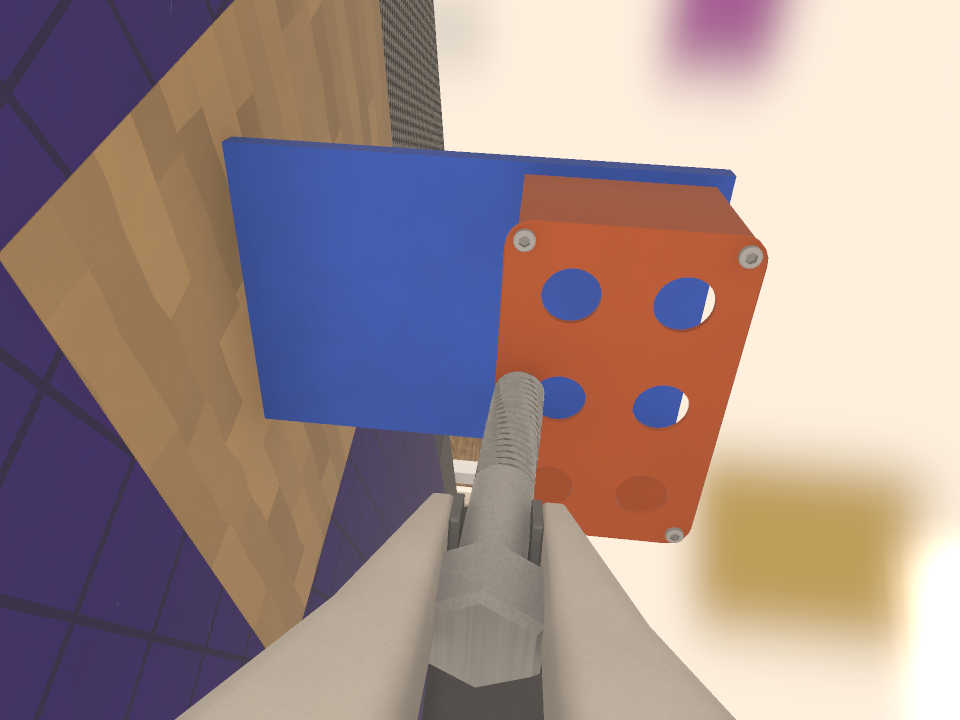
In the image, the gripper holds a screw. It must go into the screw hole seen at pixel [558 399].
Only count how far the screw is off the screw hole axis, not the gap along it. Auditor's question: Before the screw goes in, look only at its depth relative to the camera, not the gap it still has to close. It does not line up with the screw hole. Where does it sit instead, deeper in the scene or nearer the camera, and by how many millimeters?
Nearer the camera, 3.5 mm

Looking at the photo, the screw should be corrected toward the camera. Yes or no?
No

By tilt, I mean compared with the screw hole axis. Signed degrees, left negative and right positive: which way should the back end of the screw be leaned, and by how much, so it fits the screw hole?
+3°

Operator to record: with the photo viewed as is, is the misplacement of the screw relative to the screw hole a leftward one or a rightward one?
Leftward

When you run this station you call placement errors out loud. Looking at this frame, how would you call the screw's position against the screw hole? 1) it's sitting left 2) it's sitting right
1

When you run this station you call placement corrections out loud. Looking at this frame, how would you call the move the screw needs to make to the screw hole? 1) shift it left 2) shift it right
2
